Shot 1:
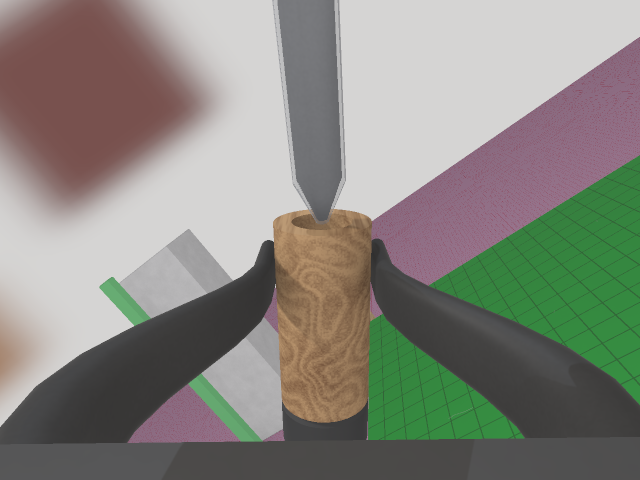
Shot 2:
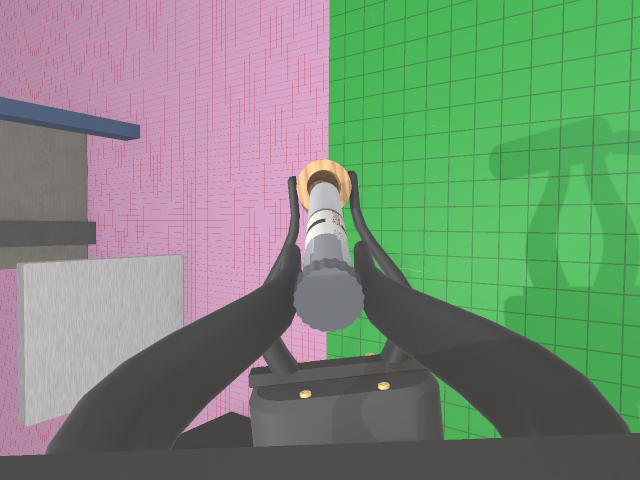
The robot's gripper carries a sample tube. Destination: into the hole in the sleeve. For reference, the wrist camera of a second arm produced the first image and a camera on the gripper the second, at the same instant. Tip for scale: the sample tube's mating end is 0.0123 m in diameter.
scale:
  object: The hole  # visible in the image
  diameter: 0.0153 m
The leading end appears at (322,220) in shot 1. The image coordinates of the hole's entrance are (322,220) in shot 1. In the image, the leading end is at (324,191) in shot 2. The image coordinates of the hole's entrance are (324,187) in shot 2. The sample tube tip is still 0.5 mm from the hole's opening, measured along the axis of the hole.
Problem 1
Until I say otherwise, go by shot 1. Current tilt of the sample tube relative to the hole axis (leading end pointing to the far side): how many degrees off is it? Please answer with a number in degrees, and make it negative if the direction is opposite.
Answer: +16
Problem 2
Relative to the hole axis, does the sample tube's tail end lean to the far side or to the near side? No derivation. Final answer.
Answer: Near side
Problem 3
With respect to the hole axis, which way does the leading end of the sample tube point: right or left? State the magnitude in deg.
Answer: Right, 3 deg
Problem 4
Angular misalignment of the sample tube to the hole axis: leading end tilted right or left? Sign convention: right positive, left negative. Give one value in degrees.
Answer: +3
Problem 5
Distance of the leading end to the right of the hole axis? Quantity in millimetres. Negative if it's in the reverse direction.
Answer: 0
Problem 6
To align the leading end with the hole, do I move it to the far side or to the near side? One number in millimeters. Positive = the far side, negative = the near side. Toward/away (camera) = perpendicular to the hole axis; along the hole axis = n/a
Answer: +2
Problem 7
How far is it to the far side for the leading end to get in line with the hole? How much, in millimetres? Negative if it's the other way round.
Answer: +2
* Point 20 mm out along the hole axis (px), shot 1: (321,138)
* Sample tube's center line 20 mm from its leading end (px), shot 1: (316,143)
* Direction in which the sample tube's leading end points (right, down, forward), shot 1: [0.07, 0.82, 0.56]
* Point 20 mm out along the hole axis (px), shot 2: (325,182)
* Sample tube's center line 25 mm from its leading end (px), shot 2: (325,204)
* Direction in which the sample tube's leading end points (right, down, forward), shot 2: [0.00, -0.31, 0.95]
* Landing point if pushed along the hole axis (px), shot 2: (324,191)
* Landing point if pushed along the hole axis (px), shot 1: (322,223)
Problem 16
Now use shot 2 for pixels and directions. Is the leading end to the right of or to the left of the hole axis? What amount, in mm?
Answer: 0 mm
